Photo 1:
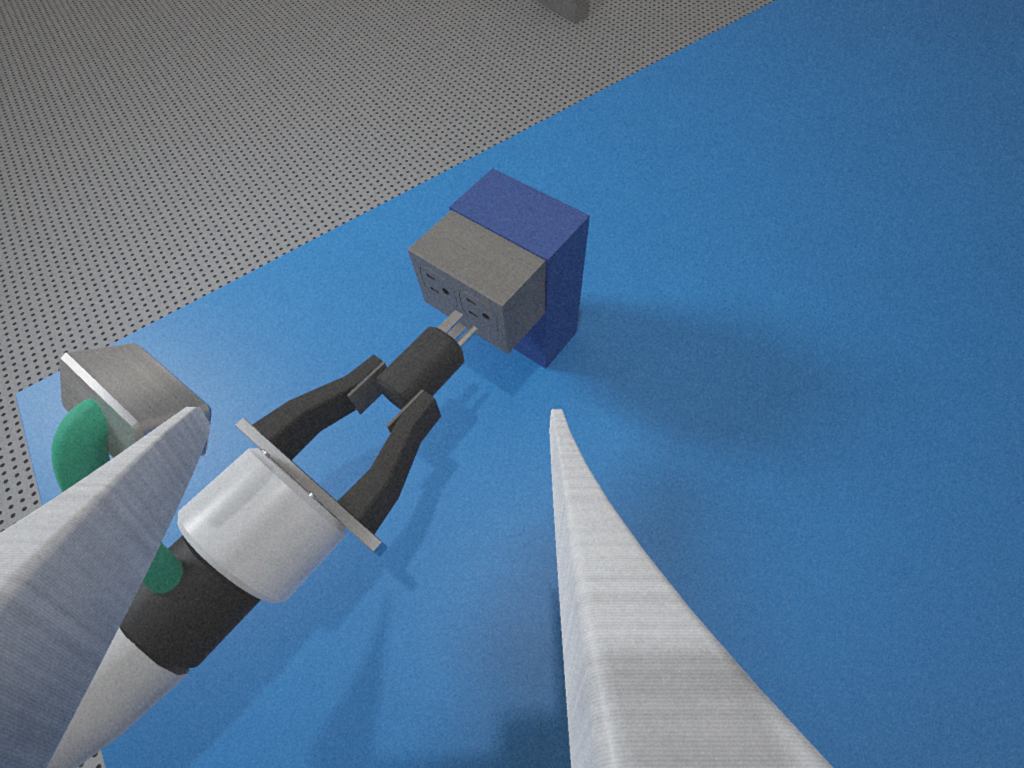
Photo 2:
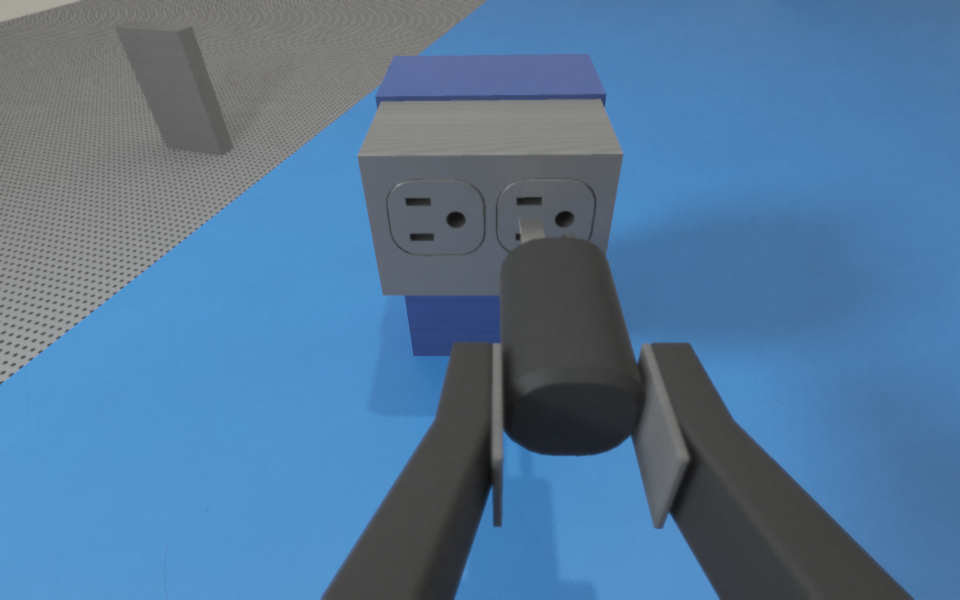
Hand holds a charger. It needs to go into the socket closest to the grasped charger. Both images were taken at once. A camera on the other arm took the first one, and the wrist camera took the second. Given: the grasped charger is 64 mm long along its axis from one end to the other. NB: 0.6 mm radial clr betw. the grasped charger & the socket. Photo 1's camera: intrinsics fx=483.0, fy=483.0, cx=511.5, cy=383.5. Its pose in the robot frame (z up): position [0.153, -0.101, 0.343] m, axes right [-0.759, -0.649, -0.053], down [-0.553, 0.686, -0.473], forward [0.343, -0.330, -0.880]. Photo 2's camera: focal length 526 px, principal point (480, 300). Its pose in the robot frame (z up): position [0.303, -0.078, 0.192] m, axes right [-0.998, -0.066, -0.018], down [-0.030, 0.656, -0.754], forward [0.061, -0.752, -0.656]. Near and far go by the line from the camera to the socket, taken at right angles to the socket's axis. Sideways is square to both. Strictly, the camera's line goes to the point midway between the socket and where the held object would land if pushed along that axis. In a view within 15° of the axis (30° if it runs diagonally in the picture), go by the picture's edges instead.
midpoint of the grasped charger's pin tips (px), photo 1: (467, 323)
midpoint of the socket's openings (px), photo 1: (478, 312)
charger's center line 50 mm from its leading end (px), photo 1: (411, 381)
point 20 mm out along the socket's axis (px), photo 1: (457, 334)
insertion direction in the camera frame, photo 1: [0.61, -0.71, 0.34]
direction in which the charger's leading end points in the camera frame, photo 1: [0.61, -0.71, 0.35]
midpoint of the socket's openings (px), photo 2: (545, 219)
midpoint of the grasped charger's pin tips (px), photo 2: (547, 238)
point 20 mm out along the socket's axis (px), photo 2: (550, 258)
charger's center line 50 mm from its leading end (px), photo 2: (565, 367)
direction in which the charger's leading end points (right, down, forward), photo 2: [0.02, -0.65, 0.76]
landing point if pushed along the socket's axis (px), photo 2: (544, 219)
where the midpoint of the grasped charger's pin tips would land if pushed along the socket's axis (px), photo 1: (478, 312)
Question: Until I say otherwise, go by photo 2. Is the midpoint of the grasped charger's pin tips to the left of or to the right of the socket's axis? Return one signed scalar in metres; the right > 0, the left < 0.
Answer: -0.0001
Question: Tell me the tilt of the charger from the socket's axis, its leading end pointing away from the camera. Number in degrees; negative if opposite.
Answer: 1
